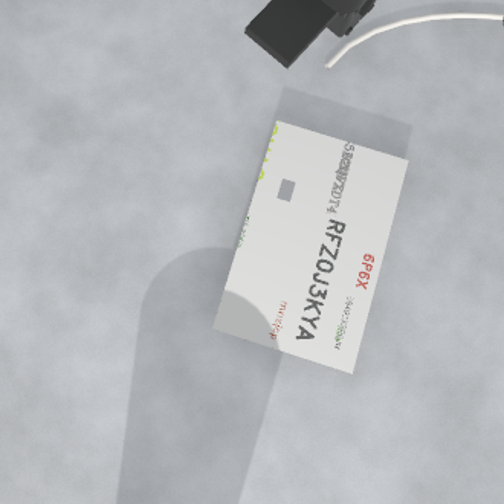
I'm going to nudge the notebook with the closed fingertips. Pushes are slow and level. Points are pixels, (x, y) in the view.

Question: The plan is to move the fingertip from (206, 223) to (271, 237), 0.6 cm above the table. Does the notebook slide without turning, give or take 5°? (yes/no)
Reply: yes

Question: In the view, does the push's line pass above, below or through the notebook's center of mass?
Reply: Through it

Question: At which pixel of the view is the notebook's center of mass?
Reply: (311, 243)

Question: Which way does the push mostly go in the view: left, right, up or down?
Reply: right
